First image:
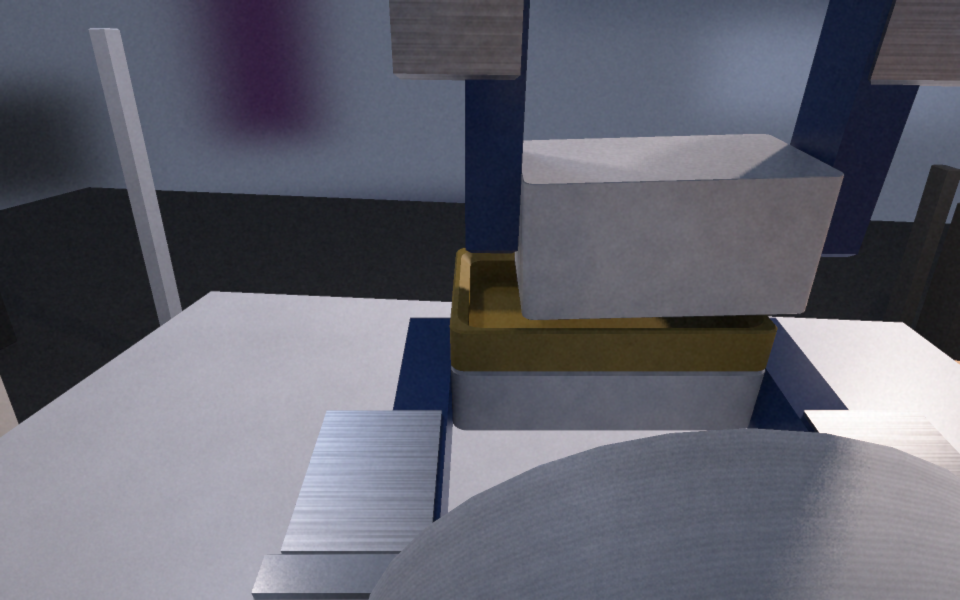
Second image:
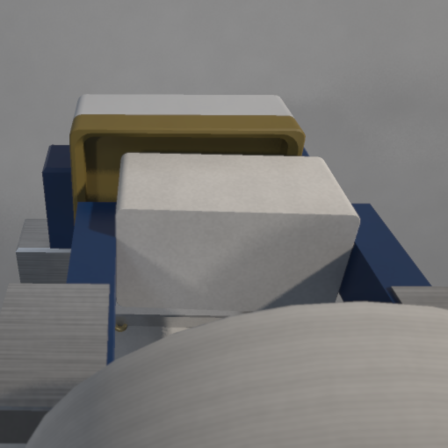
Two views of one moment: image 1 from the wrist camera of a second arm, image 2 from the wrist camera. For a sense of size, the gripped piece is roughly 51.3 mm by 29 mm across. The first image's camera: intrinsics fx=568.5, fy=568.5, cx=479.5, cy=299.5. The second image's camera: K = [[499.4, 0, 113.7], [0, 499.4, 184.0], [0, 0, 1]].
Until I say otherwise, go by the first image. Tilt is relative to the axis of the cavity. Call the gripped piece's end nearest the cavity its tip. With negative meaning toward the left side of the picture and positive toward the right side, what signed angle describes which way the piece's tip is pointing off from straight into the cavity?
+2°
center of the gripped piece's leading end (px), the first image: (645, 280)
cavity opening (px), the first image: (597, 283)
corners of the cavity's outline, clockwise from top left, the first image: (470, 252), (700, 252), (757, 322), (467, 322)
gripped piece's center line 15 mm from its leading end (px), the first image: (654, 209)
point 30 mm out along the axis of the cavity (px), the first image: (614, 136)
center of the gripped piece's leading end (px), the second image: (216, 202)
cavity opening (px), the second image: (182, 191)
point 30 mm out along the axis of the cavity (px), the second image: (194, 265)
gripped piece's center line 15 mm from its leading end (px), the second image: (223, 236)
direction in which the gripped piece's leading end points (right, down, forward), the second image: [0.06, -0.52, 0.85]
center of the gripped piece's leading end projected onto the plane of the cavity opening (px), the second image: (215, 198)
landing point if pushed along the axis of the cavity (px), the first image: (643, 288)
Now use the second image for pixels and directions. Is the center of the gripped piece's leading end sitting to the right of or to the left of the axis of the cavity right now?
right
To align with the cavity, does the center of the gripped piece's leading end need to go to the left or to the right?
left
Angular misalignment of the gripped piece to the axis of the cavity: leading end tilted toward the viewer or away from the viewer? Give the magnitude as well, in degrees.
0°
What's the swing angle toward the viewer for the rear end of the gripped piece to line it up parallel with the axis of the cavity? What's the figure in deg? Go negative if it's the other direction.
0
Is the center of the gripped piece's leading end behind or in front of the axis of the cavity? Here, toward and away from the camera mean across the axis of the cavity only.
behind
